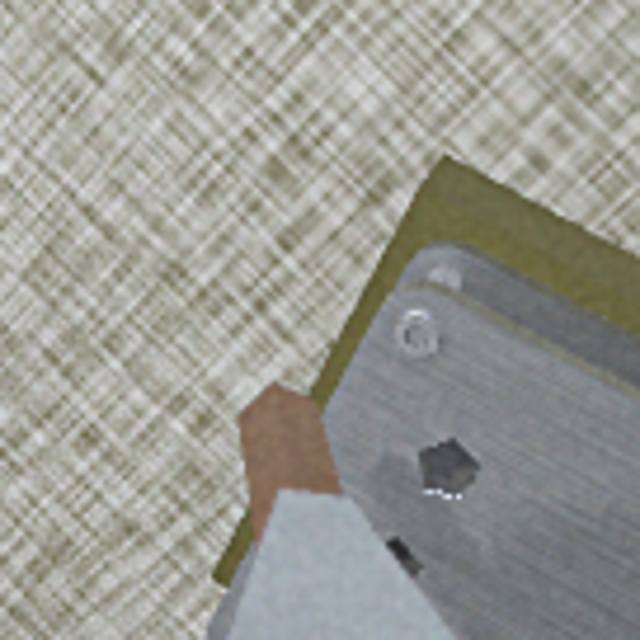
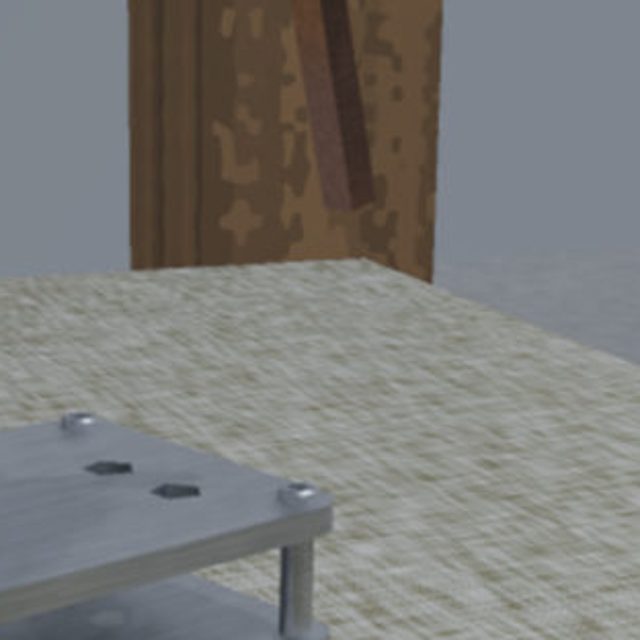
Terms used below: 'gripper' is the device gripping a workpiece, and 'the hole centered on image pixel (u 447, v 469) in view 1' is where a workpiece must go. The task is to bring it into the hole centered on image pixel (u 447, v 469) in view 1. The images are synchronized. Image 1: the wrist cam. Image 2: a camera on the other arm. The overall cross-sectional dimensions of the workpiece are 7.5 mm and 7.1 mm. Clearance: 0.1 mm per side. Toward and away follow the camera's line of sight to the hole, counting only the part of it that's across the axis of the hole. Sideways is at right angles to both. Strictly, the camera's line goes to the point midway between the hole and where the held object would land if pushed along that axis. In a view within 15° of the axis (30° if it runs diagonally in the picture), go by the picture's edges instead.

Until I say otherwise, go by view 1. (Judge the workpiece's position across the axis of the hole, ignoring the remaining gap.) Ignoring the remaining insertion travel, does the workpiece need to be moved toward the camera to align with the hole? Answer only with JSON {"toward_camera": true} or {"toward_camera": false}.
{"toward_camera": false}

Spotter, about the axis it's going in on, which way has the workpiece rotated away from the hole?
Counterclockwise

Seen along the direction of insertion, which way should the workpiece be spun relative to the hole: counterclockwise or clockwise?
It should be spun clockwise.

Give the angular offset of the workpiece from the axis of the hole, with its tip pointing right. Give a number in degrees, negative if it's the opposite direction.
-19

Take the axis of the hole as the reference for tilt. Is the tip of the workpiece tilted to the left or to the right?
The tip is tilted to the left.

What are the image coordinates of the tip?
(278, 420)

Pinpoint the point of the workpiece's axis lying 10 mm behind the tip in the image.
(289, 468)

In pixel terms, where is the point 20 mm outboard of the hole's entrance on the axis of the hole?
(422, 540)

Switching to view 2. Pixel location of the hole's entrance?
(176, 491)

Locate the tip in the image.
(349, 200)

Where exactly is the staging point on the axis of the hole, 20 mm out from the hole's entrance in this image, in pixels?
(176, 358)

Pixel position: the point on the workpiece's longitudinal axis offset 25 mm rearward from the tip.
(323, 34)

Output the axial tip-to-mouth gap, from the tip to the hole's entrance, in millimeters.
43.4 mm

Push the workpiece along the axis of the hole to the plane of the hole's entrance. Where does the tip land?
(342, 490)

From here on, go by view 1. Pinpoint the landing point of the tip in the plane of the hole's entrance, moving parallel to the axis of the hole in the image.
(367, 291)
